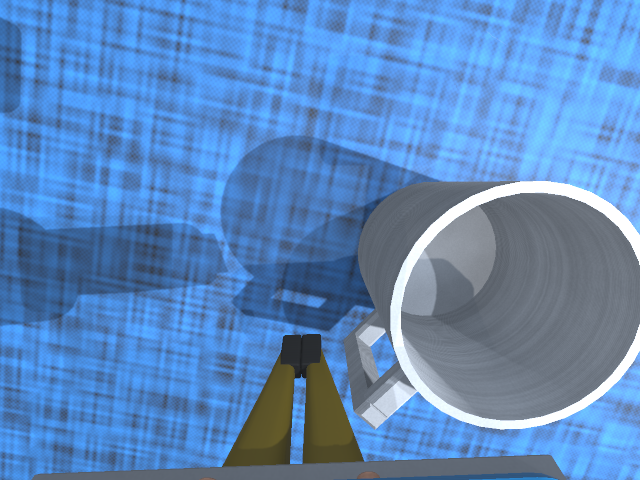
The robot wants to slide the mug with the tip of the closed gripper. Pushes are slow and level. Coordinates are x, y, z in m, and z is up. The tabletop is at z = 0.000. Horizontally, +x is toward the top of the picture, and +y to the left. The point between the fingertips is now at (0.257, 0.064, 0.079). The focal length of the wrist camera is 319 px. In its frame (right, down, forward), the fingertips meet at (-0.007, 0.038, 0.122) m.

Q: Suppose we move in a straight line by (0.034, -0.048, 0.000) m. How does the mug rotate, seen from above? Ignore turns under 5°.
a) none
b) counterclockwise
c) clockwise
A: c
